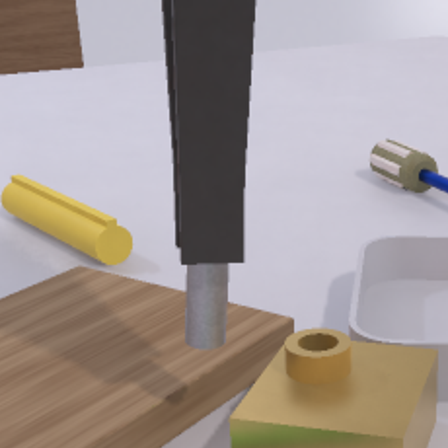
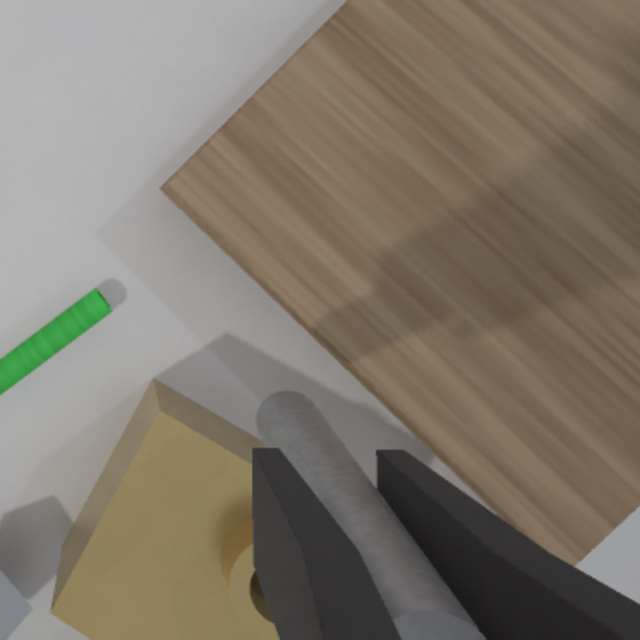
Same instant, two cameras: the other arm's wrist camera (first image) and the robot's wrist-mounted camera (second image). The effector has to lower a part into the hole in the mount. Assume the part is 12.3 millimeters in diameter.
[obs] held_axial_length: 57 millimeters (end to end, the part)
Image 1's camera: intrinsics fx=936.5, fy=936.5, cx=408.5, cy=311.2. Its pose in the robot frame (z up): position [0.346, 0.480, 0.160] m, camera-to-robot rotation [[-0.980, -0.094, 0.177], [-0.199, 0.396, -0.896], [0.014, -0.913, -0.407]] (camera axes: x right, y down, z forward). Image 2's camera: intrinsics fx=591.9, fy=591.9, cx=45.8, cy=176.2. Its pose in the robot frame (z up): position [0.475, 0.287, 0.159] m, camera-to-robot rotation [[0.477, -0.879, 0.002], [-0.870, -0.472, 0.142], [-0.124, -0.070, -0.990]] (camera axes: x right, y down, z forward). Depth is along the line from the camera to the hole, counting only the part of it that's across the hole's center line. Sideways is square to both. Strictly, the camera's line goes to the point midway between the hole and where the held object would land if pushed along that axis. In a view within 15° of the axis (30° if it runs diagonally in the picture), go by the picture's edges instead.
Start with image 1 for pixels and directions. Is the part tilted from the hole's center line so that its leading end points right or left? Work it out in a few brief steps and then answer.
Leading end at (205, 340)
20 mm back along its center line: (207, 280)
If it were straight, that would be at (200, 279)
The difference has a component of 7.3 px right
At about 3.44 px/mm, that's 7.3 / 3.44 = 2.1 mm
Its back end leans asin(2.1 / 20) = 6° that way, so its leading end points left
Answer: left
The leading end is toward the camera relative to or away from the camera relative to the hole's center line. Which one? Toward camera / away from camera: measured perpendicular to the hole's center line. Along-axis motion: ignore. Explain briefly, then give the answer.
Image 1: leading end at (205, 340), hole at (318, 342)
Image 2: leading end at (288, 421), hole at (282, 591)
Let g be the gap along the axis, d the offset away from image 1's camera, and s the offset to the right in image 1
s ≈ -34.6 mm
In image 1 it looks 1.5 mm out along the axis: 0.9 g + 0.43 d + 0.03 s = 1.5
In image 2 it looks 14.3 mm across the axis (right is positive): 0.86 d - 0.51 s = 14.3
Solving: g = 4.7 mm, d = -3.9 mm
Answer: toward
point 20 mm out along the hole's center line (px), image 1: (316, 283)
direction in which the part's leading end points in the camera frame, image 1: [-0.12, 0.91, 0.40]
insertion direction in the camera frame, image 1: [-0.01, 0.91, 0.41]
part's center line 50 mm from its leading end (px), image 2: (402, 618)
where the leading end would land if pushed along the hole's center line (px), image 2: (282, 413)
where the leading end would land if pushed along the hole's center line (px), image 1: (206, 354)
